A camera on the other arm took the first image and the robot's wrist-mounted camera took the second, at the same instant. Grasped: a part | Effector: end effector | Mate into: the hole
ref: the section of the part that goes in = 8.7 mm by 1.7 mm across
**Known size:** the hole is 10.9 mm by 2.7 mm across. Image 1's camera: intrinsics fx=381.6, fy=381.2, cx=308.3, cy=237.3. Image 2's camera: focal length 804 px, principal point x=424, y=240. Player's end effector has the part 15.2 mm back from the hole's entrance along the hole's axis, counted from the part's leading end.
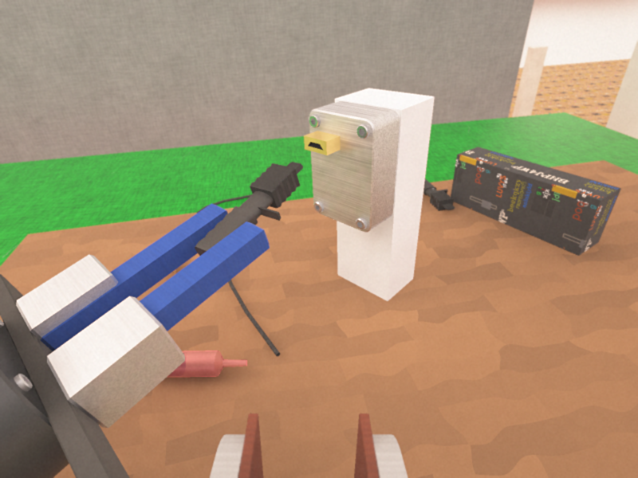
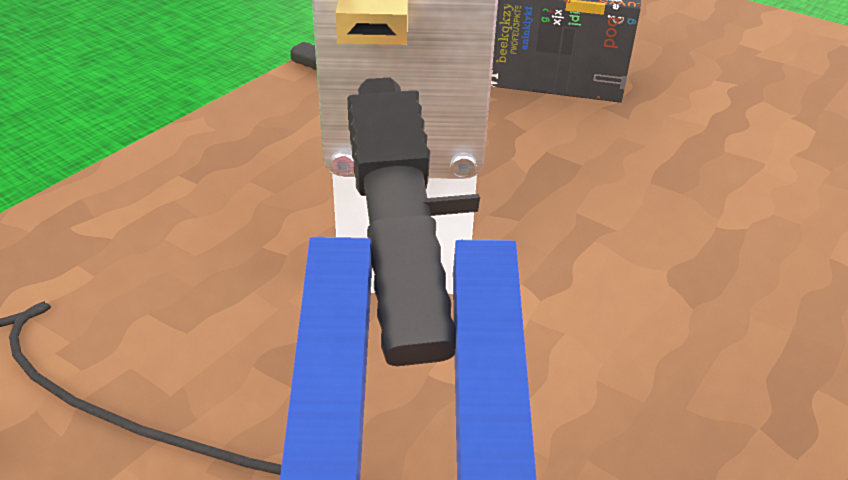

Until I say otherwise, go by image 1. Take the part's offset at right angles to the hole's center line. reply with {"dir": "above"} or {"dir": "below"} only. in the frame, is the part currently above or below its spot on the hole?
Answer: {"dir": "below"}
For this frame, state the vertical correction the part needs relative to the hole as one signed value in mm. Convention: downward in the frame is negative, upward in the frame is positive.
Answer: +5 mm
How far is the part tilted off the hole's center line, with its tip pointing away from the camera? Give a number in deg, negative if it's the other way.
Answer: 1
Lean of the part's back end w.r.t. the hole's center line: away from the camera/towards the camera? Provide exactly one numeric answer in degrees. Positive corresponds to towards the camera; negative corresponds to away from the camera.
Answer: 1
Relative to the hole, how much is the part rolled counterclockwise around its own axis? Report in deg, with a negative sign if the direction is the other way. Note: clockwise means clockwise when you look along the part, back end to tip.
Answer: 0
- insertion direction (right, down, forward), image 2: [0.00, -0.63, 0.77]
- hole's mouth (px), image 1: x=315, y=145
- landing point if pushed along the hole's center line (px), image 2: x=381, y=47
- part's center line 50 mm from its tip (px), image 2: x=410, y=285
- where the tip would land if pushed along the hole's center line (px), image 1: x=318, y=154
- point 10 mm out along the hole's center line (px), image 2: x=369, y=49
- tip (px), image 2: x=378, y=80
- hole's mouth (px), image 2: x=371, y=29
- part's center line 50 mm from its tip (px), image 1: x=227, y=233
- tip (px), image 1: x=296, y=163
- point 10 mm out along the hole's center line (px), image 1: x=300, y=151
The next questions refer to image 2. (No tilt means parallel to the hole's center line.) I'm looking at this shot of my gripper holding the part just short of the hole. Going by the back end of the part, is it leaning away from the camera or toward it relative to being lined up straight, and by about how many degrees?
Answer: Away from the camera, 14°
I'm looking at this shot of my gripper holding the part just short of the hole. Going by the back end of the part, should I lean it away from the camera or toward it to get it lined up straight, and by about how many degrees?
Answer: Toward the camera, 14°
